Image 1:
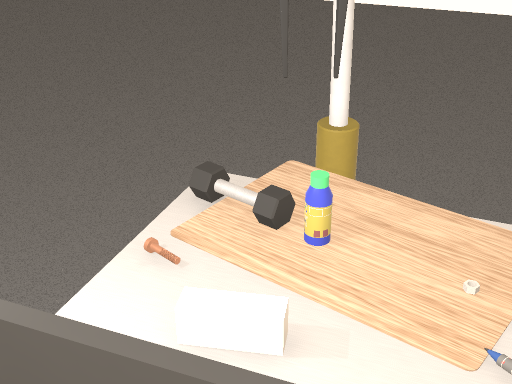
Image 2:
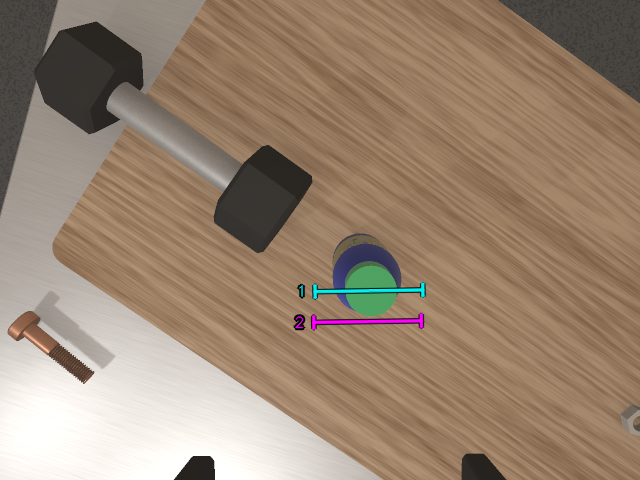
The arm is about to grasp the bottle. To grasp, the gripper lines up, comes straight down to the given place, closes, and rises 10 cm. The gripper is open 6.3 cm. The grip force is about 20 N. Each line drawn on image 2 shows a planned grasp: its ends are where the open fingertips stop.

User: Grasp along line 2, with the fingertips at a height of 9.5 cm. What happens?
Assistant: It slips out as the fingers close.
